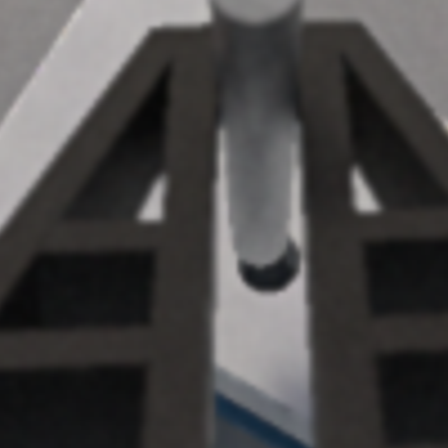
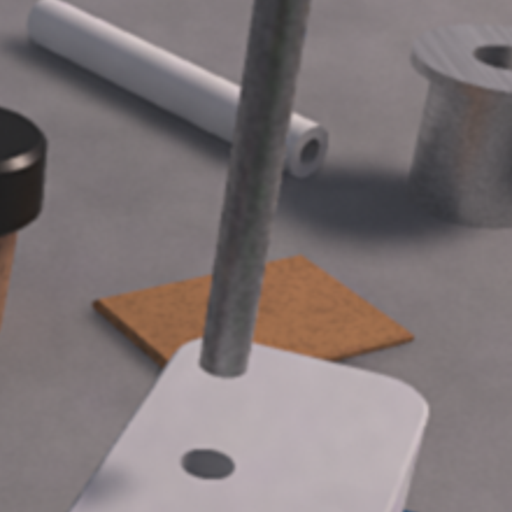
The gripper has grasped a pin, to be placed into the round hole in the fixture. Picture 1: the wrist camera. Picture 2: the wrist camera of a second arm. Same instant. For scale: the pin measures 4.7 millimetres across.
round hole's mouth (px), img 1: [269, 261]
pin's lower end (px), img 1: [259, 236]
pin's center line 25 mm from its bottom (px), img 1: [258, 172]
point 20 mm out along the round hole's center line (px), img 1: [269, 217]
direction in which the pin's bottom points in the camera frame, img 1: [-0.08, 0.39, 0.92]
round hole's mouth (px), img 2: [207, 464]
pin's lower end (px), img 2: [223, 365]
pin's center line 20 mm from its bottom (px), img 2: [255, 167]
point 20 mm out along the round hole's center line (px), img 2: [236, 284]
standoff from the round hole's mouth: 10.9 mm
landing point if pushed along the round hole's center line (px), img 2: [207, 459]
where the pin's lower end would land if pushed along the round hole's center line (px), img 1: [260, 258]
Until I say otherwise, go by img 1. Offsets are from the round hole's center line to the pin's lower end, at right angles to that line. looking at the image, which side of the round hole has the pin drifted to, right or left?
left
